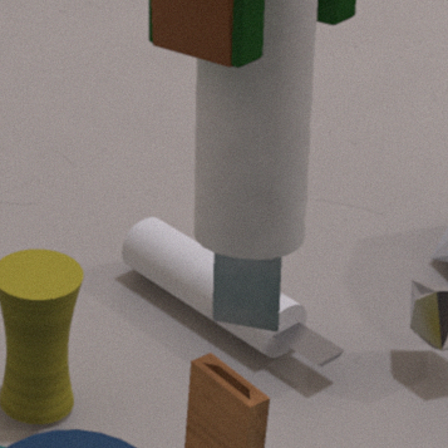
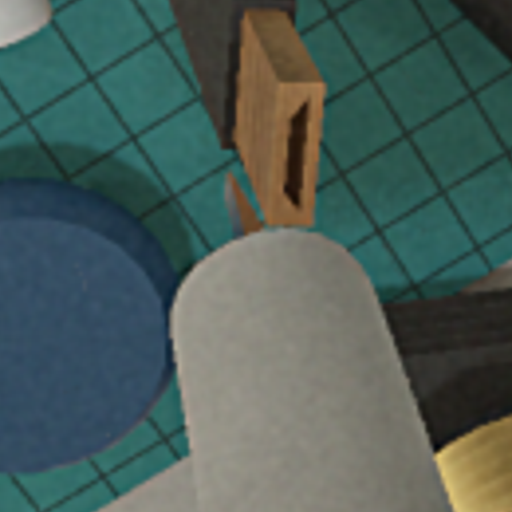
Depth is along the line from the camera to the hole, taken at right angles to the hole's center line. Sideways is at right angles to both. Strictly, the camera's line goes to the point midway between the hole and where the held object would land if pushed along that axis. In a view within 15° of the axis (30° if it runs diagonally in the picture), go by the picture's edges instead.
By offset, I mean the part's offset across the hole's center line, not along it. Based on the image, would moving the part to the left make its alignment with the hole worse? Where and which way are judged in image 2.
Yes
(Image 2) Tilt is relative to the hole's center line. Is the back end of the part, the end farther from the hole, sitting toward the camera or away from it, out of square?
Away from it
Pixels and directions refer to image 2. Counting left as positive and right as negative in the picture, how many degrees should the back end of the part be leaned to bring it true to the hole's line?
-3°
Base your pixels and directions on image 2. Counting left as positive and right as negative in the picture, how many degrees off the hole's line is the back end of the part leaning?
3°
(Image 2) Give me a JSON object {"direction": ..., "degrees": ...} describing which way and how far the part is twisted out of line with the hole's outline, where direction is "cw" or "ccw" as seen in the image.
{"direction": "ccw", "degrees": 33}
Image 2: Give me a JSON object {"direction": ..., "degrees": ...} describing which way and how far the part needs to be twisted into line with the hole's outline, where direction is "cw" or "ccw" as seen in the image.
{"direction": "cw", "degrees": 33}
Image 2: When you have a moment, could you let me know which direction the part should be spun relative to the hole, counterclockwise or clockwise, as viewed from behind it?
Clockwise
